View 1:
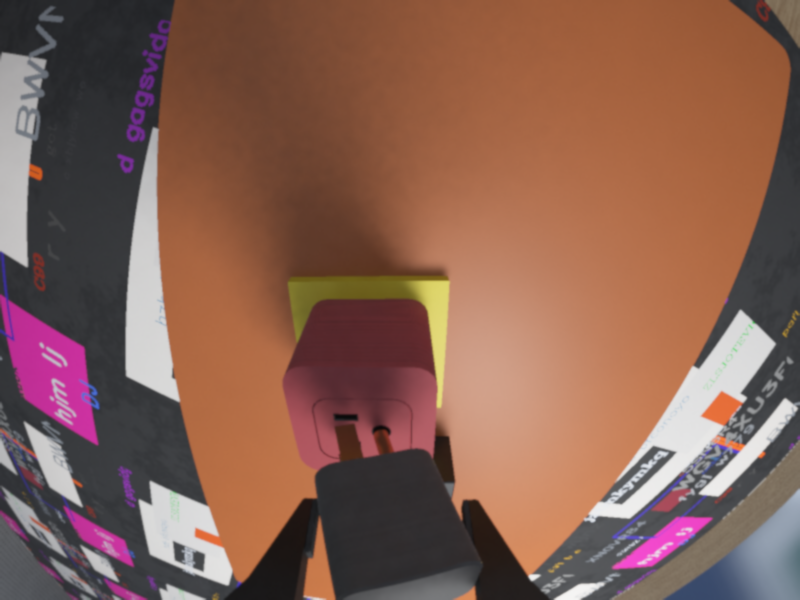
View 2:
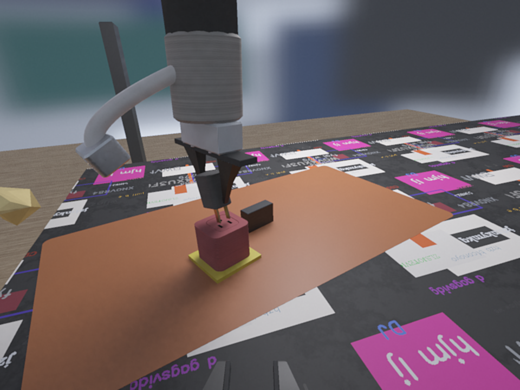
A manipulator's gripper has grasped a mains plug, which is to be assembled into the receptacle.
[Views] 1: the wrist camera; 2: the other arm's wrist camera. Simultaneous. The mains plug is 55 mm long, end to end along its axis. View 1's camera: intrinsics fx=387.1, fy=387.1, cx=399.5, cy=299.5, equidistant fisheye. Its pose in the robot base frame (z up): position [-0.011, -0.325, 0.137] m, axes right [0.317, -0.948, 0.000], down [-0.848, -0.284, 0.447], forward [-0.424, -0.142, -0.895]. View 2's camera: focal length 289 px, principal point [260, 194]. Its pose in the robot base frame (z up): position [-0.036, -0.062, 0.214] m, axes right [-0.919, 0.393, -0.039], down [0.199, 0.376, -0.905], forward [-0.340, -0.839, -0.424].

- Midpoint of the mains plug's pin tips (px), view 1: [362, 437]
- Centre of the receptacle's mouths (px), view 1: [363, 431]
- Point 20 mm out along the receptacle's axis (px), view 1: [358, 480]
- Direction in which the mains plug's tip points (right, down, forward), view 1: [-0.26, -0.42, 0.87]
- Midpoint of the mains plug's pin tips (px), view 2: [221, 220]
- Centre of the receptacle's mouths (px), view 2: [222, 222]
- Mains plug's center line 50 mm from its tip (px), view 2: [209, 177]
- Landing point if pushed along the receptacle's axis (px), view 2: [221, 222]
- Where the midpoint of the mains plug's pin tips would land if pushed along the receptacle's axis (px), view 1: [362, 430]
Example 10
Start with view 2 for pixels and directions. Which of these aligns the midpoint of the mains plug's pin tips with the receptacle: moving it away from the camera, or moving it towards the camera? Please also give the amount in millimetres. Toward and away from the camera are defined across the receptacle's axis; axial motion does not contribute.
0 mm
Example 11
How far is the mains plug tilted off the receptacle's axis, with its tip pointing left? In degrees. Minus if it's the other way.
-9
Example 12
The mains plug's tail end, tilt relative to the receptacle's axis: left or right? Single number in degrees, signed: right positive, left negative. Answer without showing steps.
-9
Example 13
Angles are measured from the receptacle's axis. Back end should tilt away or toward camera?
toward
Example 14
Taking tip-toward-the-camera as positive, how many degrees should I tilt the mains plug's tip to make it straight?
-13 degrees
